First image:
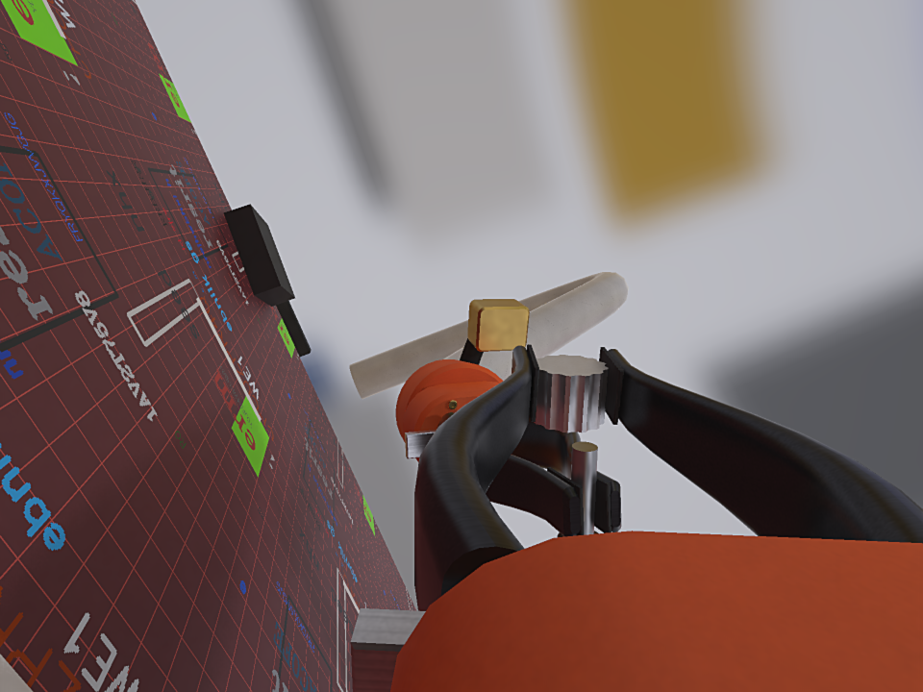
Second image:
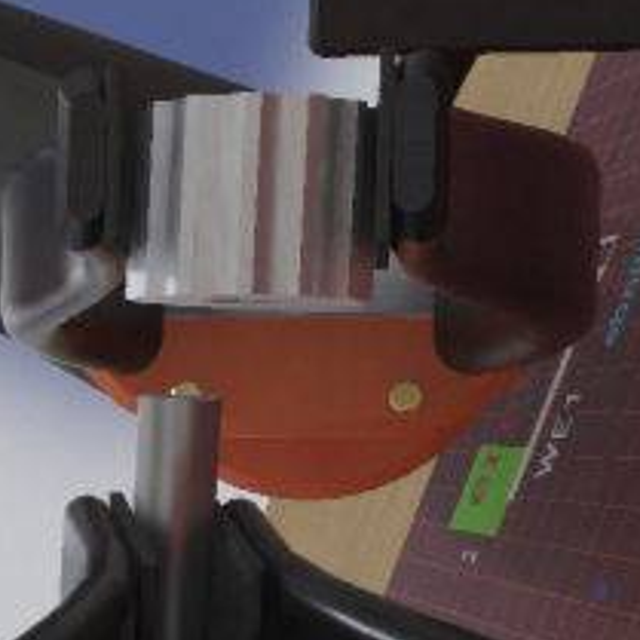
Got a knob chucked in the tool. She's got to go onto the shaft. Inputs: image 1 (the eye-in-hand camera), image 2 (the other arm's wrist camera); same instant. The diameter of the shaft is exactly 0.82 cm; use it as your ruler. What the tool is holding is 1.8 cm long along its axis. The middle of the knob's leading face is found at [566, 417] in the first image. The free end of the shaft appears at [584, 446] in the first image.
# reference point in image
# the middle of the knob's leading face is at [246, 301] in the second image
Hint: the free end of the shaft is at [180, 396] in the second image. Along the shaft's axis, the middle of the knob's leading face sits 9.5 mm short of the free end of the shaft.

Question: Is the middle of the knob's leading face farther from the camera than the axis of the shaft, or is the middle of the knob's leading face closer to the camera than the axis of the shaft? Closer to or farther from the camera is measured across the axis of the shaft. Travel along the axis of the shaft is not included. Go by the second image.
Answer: Closer
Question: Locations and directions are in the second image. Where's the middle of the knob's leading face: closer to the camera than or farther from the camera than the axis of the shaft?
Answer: Closer
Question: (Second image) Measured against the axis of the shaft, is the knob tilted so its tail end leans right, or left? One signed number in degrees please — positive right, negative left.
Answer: 0
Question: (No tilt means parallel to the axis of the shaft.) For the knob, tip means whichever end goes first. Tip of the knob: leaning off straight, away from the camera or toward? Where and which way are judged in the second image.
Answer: Toward
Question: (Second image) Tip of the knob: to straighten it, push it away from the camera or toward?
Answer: Away
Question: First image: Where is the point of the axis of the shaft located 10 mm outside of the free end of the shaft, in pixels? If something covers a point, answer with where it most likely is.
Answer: [586, 417]
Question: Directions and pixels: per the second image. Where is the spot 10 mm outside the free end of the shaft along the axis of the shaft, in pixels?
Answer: [185, 295]
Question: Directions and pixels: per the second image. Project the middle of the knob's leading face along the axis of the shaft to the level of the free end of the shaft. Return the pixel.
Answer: [241, 399]
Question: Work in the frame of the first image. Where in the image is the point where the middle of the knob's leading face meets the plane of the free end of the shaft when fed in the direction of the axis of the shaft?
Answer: [565, 445]
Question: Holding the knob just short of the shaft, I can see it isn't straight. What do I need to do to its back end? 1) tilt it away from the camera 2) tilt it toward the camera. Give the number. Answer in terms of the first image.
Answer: 1
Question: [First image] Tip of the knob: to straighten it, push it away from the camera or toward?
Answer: Toward
